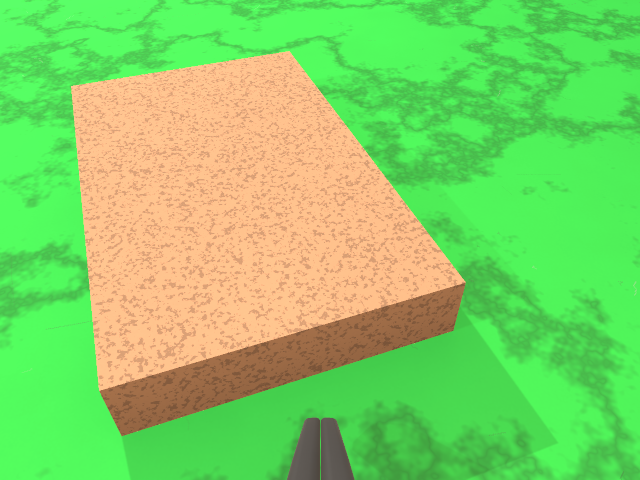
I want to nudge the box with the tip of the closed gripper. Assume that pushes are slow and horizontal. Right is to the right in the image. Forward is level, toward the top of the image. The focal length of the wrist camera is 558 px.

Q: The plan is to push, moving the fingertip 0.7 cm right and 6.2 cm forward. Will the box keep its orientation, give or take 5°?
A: No.
